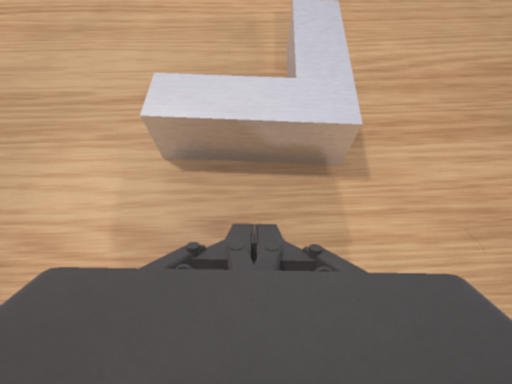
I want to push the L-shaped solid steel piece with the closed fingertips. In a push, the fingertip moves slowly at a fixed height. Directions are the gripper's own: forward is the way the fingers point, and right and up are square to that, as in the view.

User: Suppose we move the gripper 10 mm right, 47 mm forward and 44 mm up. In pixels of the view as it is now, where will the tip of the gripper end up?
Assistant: (275, 125)

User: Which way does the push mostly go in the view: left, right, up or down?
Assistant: up

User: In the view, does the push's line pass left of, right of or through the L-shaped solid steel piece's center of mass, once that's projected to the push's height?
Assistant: Through it

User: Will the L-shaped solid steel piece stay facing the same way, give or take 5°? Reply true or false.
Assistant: true
